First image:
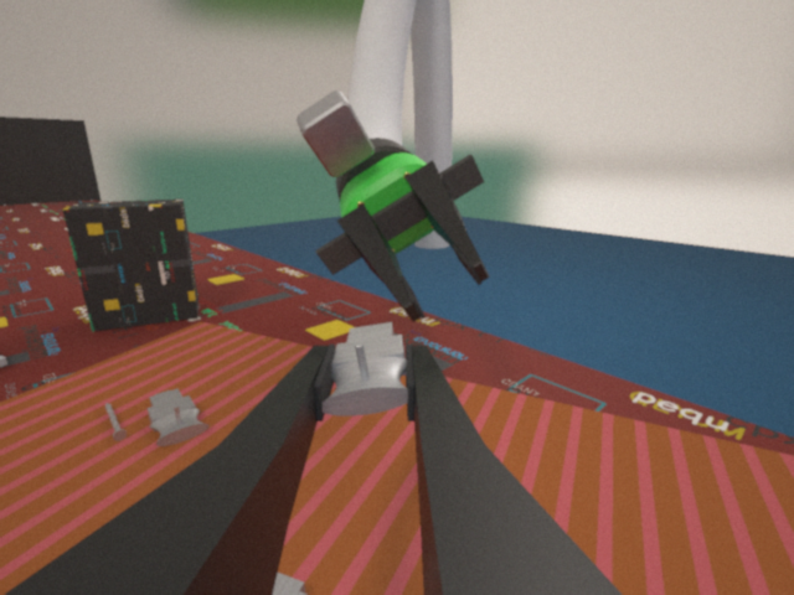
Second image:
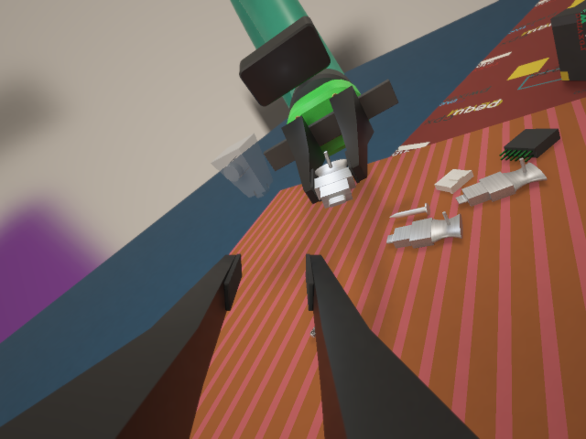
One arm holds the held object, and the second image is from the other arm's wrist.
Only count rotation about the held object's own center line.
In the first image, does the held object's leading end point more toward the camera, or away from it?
Away

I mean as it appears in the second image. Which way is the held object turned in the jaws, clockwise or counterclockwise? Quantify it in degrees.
Clockwise, 9°
